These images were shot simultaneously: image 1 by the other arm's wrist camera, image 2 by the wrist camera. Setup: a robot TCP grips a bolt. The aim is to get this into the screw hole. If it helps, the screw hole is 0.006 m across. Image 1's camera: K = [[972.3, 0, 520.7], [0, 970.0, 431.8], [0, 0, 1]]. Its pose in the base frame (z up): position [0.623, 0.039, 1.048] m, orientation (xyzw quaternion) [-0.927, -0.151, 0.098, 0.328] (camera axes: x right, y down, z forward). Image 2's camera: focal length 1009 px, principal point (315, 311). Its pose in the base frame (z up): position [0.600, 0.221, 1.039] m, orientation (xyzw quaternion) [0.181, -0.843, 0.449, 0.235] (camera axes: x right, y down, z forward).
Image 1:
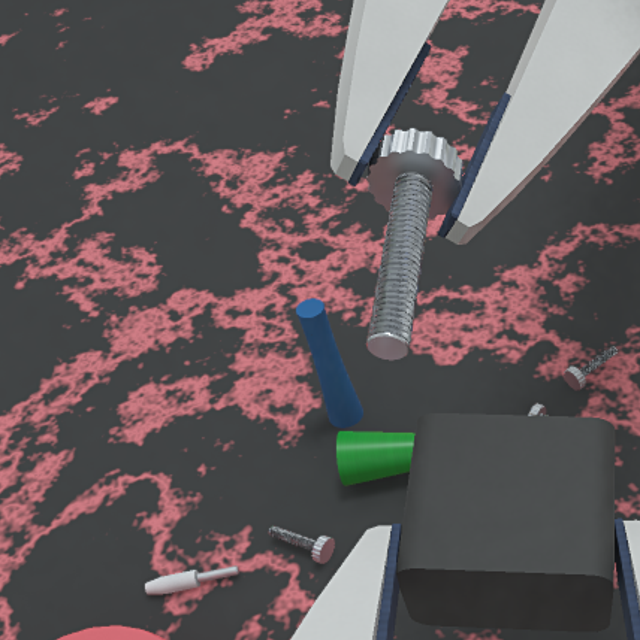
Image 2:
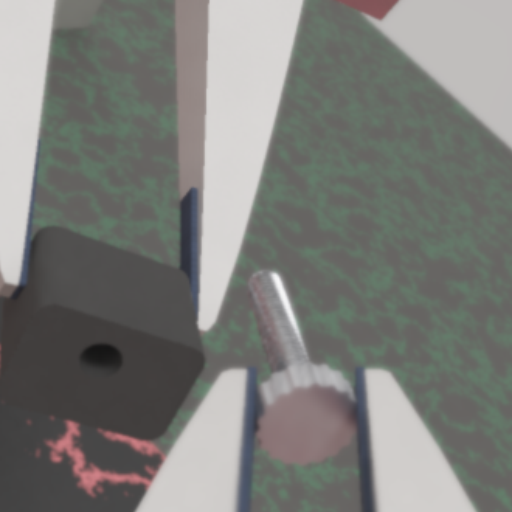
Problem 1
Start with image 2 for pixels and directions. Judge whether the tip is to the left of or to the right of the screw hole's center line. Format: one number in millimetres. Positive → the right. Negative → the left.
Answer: 24

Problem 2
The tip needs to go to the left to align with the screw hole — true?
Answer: yes

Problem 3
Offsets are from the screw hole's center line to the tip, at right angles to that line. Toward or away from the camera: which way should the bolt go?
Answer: Away from the camera

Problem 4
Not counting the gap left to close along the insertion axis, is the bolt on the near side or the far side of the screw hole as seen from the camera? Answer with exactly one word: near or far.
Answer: near
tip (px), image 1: (387, 348)
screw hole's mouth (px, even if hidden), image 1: (527, 443)
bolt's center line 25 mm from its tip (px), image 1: (413, 190)
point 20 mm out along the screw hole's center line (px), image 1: (534, 321)
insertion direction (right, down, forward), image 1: [-0.06, 0.85, -0.53]
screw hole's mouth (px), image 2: (100, 360)
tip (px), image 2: (263, 285)
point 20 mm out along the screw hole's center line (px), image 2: (108, 459)
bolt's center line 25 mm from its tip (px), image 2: (300, 400)
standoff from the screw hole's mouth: 0 mm
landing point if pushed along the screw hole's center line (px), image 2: (263, 284)
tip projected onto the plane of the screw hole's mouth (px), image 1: (387, 349)
